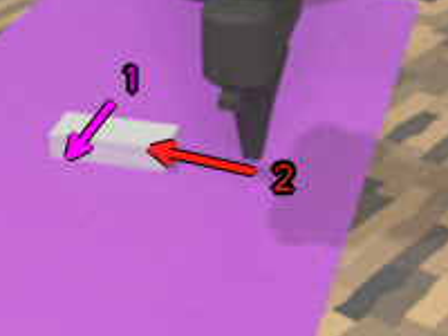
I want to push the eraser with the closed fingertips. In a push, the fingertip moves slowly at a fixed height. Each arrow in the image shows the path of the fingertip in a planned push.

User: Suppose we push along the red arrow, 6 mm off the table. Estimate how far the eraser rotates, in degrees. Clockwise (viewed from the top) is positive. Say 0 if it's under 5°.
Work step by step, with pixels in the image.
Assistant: The push goes from (251, 171) to (152, 149).
In the image, it goes mostly left.
The center of mass is at (114, 141).
The push's line passes through the center of mass.
Pushing left, through the center of mass, slides it with almost no turn.
Answer: 0
